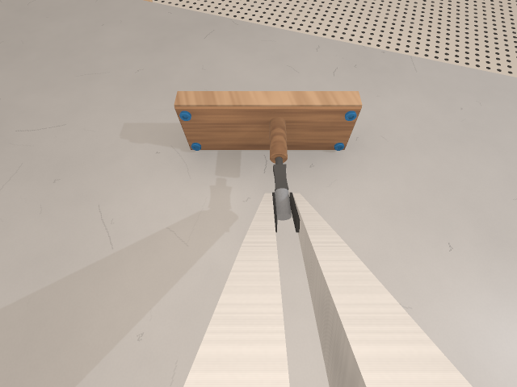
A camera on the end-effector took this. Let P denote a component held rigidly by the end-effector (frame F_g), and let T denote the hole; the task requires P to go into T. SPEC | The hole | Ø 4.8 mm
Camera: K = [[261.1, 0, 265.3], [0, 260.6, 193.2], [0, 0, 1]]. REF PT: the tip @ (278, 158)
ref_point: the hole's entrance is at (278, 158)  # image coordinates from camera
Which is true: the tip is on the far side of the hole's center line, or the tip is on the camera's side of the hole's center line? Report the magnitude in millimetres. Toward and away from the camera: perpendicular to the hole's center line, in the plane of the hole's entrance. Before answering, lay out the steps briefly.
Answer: Tip at (278, 158), hole at (278, 158)
Gap along the axis ≈ 2.3 mm
Pushed straight in, it lands at (278, 155)
Its miss has a component of 3.2 px towards the camera
Scale that way ≈ 1.07 px/mm
Offset = 3.2 / 1.07 = 3.0 mm
Final answer: Camera's side, 3.0 mm

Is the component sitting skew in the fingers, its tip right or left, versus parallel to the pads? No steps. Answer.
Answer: Left

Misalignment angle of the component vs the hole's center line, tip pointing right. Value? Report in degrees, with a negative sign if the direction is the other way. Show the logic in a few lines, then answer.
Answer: Tip at (278, 158)
30 mm back along its center line: (282, 206)
If it were straight, that would be at (280, 206)
The difference has a component of 2.3 px right
At about 1.97 px/mm, that's 2.3 / 1.97 = 1.2 mm
Its back end leans asin(1.2 / 30) = 2° that way, so its tip points left
Final answer: -2

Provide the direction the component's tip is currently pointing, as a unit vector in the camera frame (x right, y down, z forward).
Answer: [-0.04, -0.87, 0.50]

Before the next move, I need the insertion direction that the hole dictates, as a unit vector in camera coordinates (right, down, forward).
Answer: [0.00, -0.87, 0.50]

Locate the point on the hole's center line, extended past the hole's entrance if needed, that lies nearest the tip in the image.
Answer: (278, 162)

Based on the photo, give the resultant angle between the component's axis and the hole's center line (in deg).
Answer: 2 degrees

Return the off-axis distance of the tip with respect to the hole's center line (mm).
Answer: 3.0 mm
